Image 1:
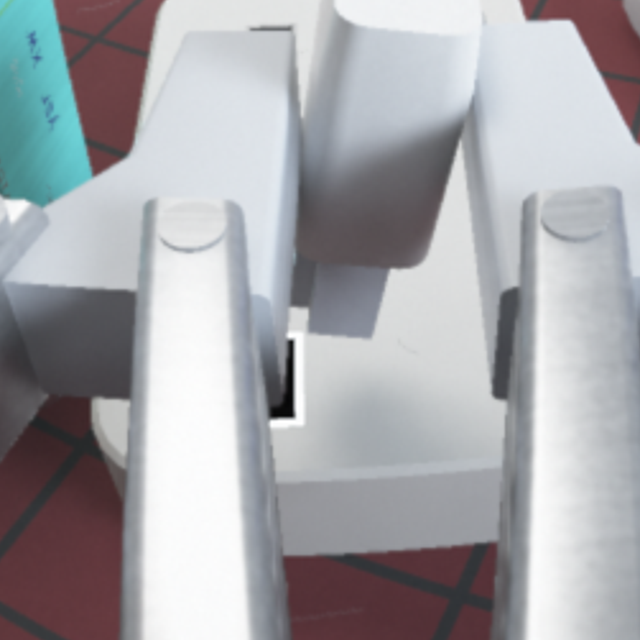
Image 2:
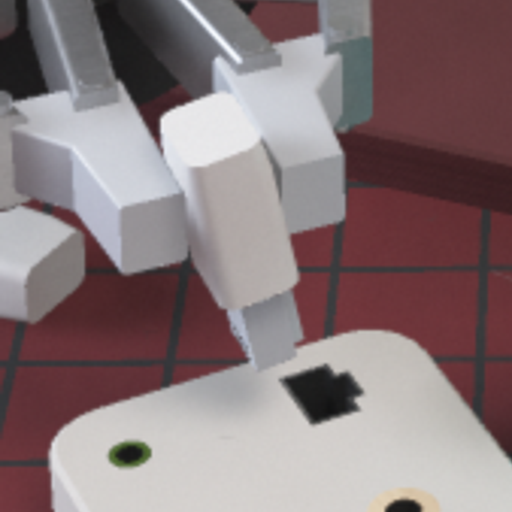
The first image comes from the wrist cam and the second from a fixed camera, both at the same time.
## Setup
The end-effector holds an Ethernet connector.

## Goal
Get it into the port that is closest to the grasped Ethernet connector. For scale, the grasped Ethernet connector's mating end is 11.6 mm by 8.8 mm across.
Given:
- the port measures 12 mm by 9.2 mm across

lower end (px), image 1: (340, 295)
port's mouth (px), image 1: (265, 378)
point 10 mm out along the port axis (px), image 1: (257, 327)
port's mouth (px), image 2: (319, 394)
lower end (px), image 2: (265, 345)
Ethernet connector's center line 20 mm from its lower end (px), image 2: (239, 245)
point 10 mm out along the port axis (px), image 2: (317, 343)
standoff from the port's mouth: 13.7 mm
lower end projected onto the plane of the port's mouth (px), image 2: (268, 415)
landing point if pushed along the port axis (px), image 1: (344, 367)
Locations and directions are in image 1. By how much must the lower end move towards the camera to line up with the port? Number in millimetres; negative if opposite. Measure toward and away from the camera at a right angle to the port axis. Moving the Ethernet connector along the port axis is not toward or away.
0.5
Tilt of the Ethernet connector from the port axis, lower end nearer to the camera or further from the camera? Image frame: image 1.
further
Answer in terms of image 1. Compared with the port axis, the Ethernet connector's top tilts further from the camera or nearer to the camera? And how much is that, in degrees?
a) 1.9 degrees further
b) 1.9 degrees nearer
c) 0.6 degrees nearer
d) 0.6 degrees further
b
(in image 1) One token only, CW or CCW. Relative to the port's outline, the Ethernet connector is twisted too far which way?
CW
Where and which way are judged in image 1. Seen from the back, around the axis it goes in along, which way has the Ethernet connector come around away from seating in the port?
Clockwise
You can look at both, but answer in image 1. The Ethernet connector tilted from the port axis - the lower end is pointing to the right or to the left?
left
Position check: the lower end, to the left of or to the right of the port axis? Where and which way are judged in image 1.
right
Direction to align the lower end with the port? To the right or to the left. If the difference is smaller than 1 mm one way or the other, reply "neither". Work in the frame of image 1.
left
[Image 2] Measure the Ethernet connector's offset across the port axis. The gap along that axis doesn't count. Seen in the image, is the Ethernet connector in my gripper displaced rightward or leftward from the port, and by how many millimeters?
Leftward, 8.0 mm
